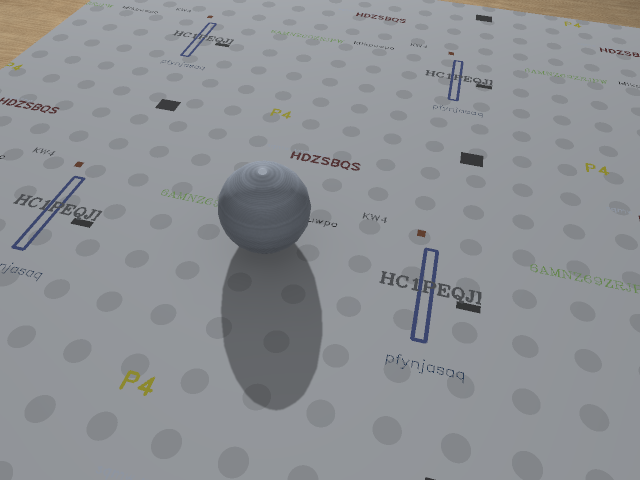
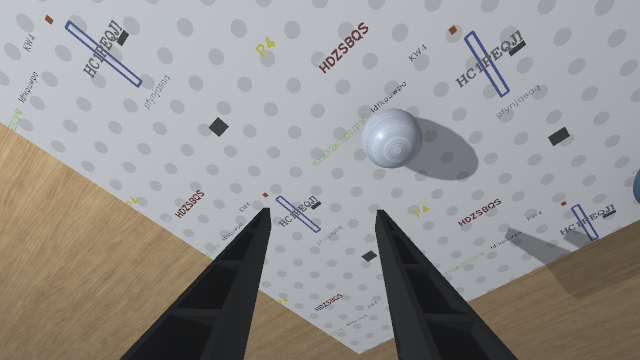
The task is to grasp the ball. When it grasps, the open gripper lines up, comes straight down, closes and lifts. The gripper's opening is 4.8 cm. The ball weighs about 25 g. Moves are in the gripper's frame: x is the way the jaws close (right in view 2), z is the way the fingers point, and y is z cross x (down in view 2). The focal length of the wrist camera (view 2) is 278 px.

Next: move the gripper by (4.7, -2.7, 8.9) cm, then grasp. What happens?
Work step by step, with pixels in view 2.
Open fingertips: (358, 107) and (428, 108)
Their height above the table: 2.4 cm
Way in: clear.
The fingers overlap it by 1.0 cm from their tips.
They meet a corner or a slope.
That's too steep for friction to hold.
Answer: It slips out as the fingers close.
